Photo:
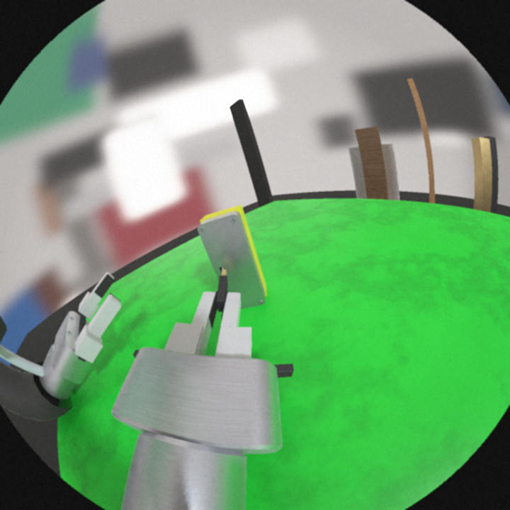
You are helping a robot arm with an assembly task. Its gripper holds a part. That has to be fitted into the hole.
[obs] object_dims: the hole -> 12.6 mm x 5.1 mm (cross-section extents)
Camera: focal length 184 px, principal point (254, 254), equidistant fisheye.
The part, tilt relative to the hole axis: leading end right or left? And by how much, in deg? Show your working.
Leading end at (224, 273)
50 mm back along its center line: (221, 306)
If it were straight, that would be at (216, 303)
The difference has a component of 5.7 px right
At about 1.13 px/mm, that's 5.7 / 1.13 = 5.0 mm
Its rear end leans asin(5.0 / 50) = 6° that way, so its leading end points left
=> Left, 6°
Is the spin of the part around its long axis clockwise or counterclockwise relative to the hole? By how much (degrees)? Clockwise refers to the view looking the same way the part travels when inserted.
Clockwise, 16°
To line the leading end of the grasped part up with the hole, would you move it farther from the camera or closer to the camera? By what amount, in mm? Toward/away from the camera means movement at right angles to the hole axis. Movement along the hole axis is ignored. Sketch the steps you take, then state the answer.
Leading end at (224, 273), hole at (223, 271)
Gap along the axis ≈ 6.7 mm
Pushed straight in, it lands at (225, 270)
Its miss has a component of 1.4 px closer to the camera
Scale that way ≈ 0.75 px/mm
Offset = 1.4 / 0.75 = 1.9 mm
=> Farther, 1.9 mm
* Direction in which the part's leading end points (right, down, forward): [-0.08, -0.49, 0.87]
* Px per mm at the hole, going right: 0.9
